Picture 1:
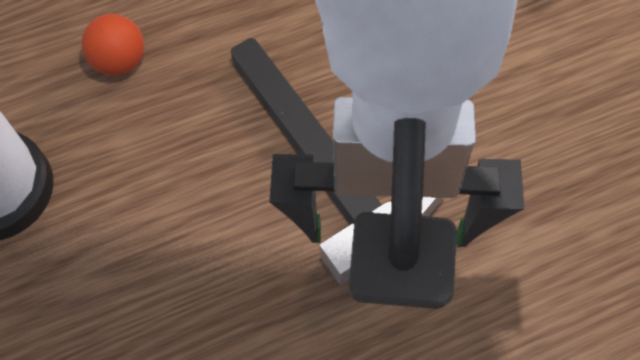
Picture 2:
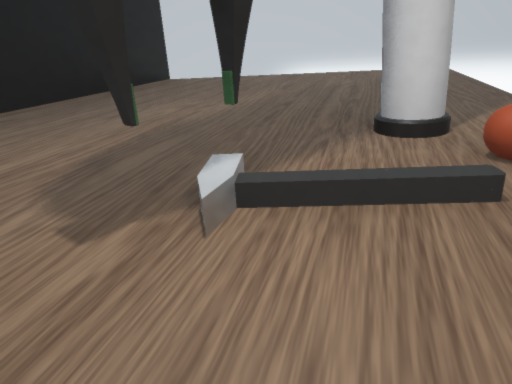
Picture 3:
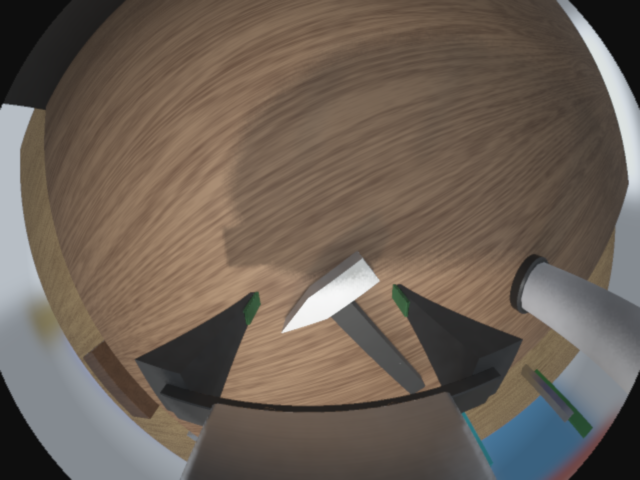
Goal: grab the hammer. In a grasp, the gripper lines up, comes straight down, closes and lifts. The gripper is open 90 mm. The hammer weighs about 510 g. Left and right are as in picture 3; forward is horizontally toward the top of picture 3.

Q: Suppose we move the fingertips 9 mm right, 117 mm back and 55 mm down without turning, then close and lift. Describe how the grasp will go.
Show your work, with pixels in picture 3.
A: Open fingertips: [292, 364] and [371, 360]
Their height above the table: 13 mm
Way in: a finger hits the hammer at [374, 360].
Answer: A finger hits the hammer on the way in.
